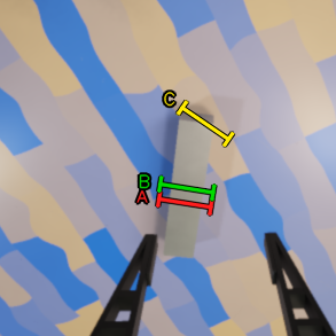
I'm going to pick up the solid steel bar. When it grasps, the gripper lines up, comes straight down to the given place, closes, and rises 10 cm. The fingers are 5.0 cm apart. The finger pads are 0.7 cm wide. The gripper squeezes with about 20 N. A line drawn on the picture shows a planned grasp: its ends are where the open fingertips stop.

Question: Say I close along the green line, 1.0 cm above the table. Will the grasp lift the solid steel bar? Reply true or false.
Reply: true
